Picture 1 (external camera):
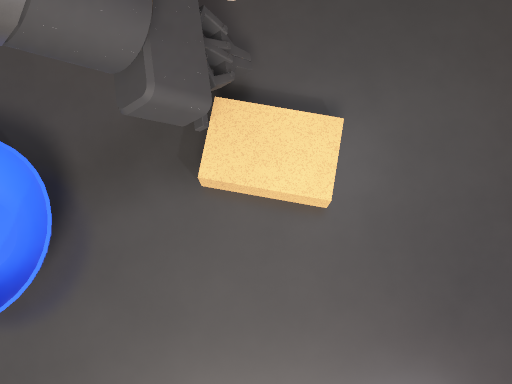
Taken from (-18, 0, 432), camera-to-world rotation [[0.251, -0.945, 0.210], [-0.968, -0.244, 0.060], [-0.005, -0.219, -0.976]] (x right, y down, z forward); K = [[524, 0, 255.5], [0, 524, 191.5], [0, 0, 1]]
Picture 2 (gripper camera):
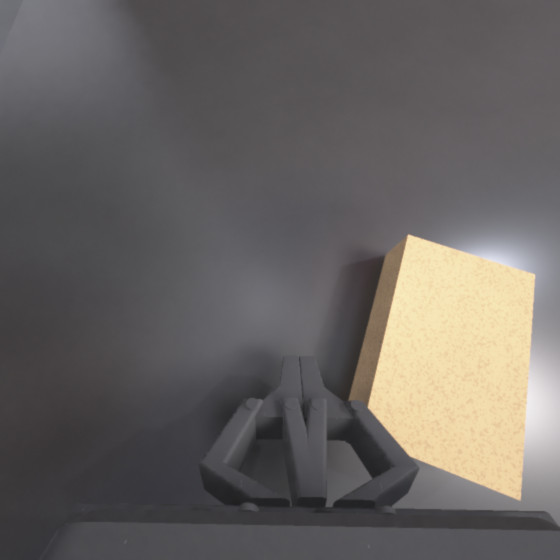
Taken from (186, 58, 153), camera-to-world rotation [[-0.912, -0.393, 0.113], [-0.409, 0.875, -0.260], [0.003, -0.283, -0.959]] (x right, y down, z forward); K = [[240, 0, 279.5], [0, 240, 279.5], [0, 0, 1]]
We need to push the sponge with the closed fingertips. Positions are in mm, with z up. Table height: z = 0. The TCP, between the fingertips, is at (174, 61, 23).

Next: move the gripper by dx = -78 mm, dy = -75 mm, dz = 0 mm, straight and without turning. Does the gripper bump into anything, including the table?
Yes.

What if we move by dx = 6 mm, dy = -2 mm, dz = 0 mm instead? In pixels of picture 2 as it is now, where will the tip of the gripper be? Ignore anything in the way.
(288, 356)

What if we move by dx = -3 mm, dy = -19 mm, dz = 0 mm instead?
(318, 333)

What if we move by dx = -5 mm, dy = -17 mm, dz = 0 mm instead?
(320, 340)
